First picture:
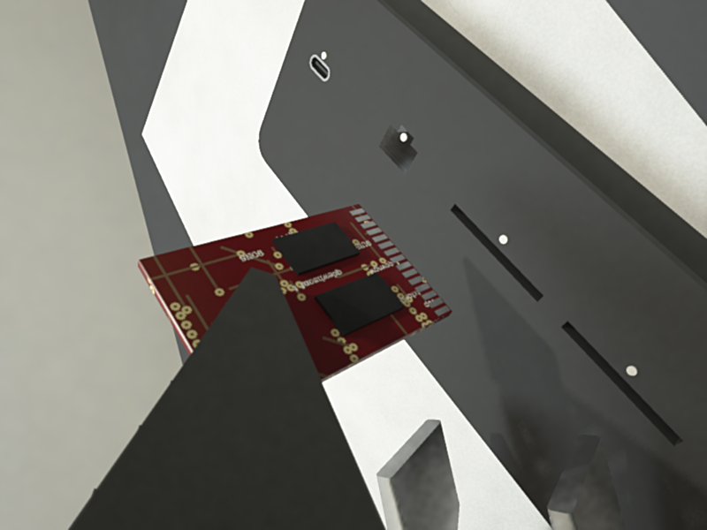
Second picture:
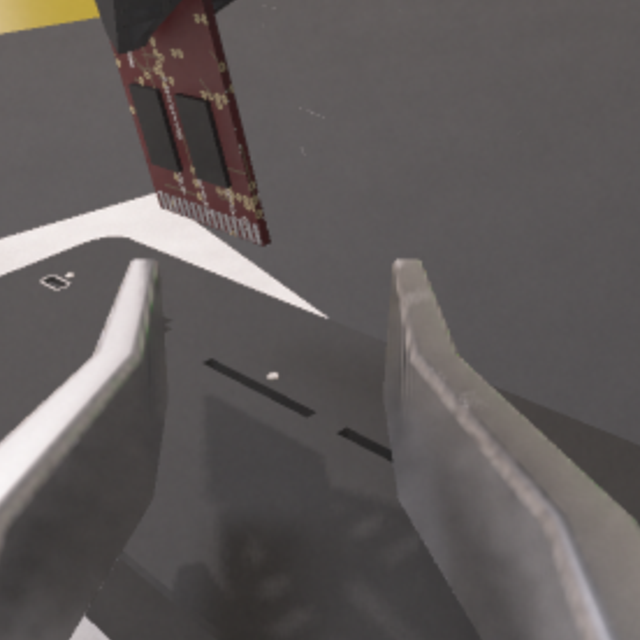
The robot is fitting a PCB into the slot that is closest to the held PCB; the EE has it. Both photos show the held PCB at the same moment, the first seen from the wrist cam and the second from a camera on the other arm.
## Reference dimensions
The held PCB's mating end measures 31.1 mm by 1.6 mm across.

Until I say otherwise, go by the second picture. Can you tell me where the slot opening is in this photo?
x=256, y=386
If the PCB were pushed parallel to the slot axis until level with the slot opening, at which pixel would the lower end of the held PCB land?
x=240, y=377
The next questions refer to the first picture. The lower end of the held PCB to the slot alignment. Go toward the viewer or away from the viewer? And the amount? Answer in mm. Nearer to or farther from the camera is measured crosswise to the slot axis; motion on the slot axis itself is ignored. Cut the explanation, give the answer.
toward, 2 mm
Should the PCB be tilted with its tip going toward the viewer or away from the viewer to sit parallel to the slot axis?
away
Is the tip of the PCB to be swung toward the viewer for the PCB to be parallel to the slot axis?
no
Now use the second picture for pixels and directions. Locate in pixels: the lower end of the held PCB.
x=212, y=225
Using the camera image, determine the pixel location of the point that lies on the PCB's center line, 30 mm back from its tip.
x=166, y=57
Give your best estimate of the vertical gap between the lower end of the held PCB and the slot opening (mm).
30 mm
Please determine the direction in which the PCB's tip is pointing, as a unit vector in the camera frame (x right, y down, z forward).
[0.22, 0.83, 0.52]
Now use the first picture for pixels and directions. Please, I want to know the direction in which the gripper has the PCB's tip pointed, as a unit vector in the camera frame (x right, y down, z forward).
[0.73, -0.27, 0.62]
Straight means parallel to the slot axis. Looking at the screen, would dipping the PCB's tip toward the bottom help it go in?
Yes
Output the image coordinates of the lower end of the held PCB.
x=402, y=256
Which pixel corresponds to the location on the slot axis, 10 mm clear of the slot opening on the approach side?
x=471, y=257
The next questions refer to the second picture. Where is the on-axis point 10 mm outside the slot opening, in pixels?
x=247, y=337
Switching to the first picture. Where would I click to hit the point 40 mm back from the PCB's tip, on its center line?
x=227, y=321
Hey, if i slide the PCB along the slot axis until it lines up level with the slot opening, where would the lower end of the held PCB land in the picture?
x=481, y=235
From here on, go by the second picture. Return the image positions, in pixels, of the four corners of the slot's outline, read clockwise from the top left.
x=201, y=363, x=211, y=358, x=317, y=412, x=307, y=418
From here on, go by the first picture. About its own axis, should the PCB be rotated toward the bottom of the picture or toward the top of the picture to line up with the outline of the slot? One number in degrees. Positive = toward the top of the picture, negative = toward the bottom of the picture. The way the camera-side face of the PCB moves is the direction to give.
0.0
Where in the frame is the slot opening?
x=494, y=250
